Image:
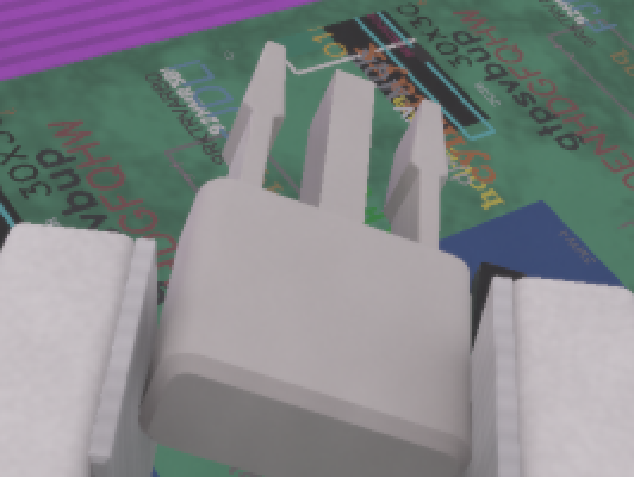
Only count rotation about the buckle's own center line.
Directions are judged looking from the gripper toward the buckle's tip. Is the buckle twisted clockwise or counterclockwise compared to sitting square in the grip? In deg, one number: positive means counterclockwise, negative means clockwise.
-16
